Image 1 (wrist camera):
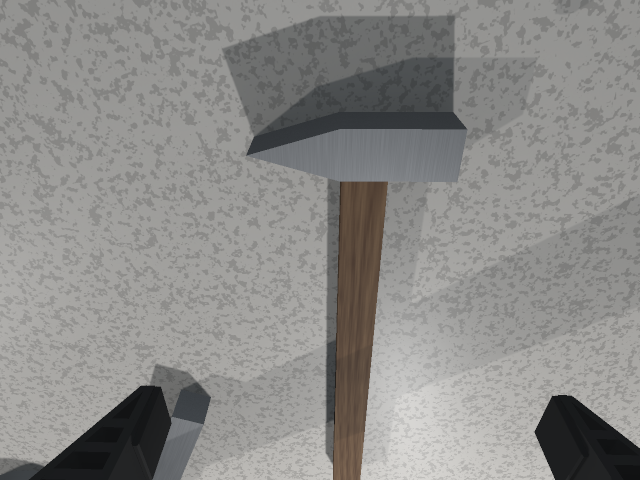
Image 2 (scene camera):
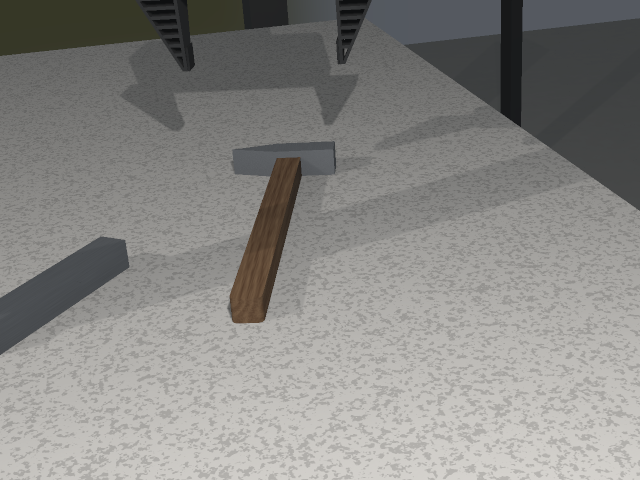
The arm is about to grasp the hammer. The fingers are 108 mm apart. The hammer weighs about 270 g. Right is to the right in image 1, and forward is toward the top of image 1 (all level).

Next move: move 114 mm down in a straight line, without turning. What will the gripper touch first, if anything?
The table
